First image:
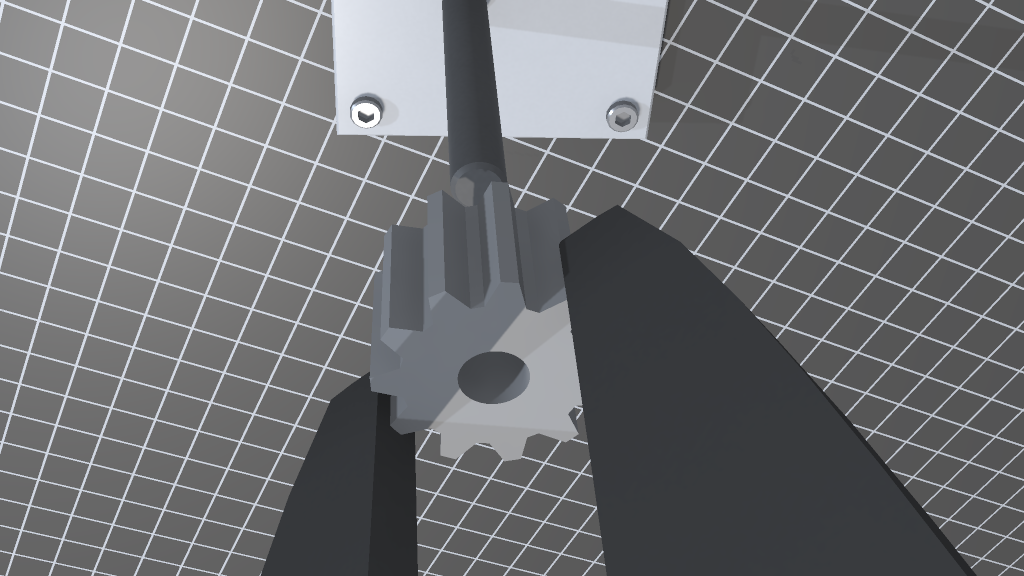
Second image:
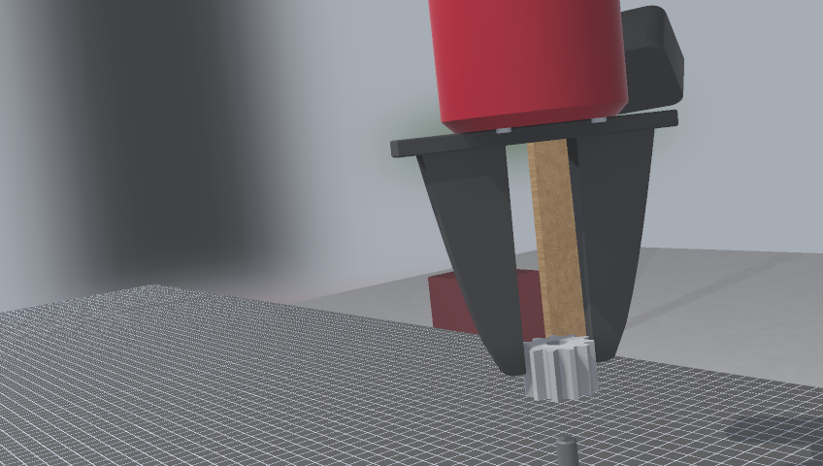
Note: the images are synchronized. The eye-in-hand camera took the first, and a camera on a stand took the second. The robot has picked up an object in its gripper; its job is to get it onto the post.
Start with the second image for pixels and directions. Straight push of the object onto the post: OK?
Yes. It's lined up and straight, so push it straight on.
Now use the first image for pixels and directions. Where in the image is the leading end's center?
[486, 273]
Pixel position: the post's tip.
[479, 188]
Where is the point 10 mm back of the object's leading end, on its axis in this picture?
[490, 328]
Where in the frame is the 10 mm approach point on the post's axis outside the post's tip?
[482, 234]
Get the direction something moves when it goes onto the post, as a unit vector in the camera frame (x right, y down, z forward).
[-0.06, -0.63, 0.77]
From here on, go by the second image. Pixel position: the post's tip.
[566, 439]
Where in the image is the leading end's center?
[561, 391]
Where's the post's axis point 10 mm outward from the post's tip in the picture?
[563, 412]
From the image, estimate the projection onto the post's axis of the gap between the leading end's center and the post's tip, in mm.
18.0 mm
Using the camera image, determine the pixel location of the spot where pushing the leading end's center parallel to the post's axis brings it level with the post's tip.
[566, 439]
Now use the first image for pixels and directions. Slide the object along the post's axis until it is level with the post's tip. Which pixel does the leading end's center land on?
[479, 189]
